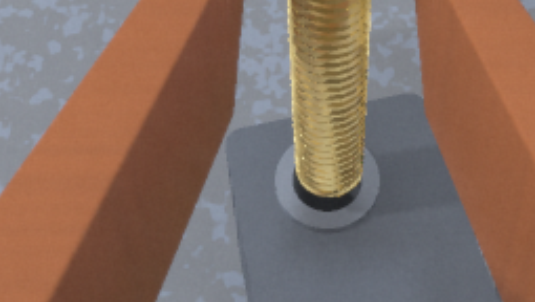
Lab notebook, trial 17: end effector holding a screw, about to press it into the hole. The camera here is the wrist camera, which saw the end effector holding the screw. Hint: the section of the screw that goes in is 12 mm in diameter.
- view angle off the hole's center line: 29°
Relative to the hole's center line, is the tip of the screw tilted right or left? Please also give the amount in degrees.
0°
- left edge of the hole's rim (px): (292, 178)
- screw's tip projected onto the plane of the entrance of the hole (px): (329, 187)
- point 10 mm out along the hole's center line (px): (327, 149)
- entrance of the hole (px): (327, 178)
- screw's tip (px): (329, 167)
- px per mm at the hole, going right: 5.6
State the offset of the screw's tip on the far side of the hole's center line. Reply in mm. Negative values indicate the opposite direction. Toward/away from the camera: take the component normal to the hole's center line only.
-1.7
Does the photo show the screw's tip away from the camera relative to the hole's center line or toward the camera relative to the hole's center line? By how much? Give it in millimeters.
toward, 1.7 mm
